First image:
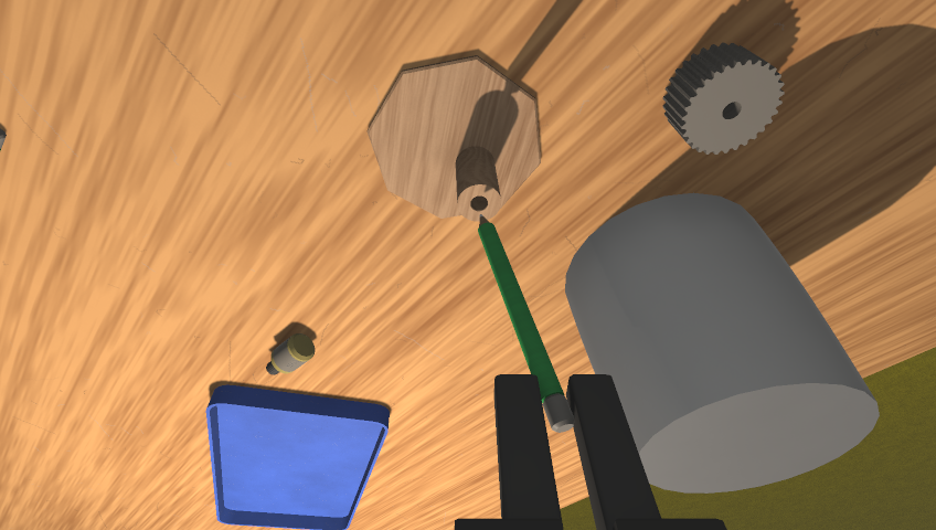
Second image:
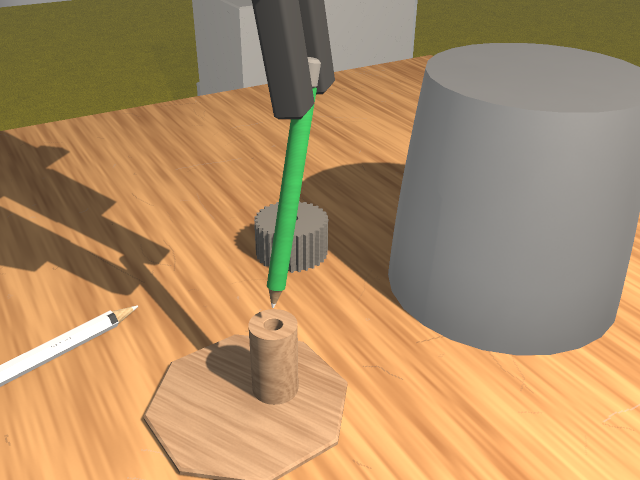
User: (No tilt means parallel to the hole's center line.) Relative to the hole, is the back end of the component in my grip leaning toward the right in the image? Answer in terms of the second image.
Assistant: Yes
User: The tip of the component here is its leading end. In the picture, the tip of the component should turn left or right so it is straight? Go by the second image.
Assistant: right
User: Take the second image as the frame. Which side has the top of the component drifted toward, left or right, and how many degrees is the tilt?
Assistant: Right, 9°
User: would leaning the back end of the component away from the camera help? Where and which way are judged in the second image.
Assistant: no
